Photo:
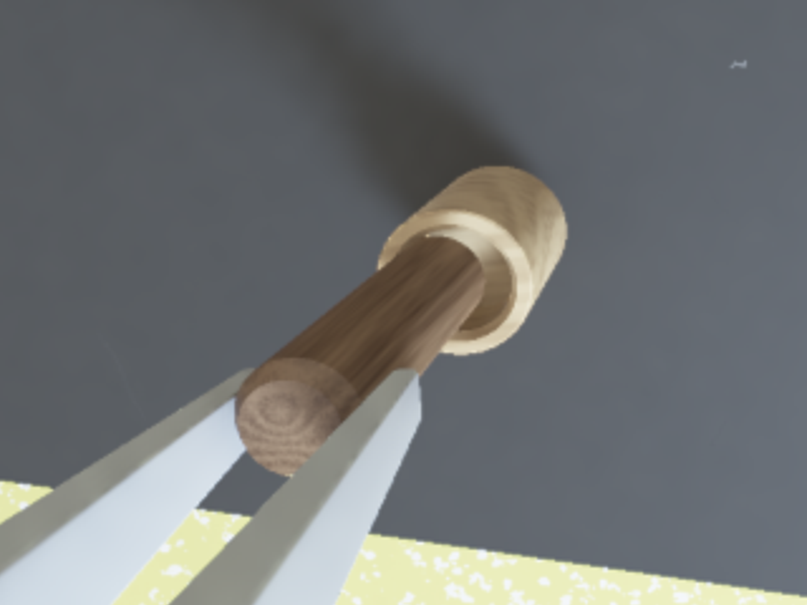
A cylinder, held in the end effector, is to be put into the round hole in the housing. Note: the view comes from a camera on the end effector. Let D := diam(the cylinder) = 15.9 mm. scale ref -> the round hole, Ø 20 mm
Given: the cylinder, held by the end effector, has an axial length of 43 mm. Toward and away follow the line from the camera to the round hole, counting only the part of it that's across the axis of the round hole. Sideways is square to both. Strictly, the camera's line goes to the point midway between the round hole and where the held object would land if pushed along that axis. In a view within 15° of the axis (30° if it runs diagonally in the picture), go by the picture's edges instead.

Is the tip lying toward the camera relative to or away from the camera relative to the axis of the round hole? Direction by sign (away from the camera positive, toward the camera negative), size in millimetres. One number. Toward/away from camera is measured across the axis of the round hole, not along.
-0.6

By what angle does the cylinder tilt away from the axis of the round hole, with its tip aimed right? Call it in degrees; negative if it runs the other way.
+2

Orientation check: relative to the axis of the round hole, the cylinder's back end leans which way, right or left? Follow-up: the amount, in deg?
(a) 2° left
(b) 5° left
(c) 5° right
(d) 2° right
a

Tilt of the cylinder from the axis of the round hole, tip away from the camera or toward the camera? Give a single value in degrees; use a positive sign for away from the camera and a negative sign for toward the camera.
+1

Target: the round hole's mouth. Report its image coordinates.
x=453, y=284

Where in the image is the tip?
x=444, y=274

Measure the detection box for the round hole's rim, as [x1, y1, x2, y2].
[398, 231, 509, 334]

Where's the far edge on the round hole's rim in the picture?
x=420, y=322

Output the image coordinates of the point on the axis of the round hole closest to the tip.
x=453, y=285

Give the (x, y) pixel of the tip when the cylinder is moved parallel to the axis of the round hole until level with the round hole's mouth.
x=445, y=273

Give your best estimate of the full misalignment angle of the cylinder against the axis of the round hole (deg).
2°
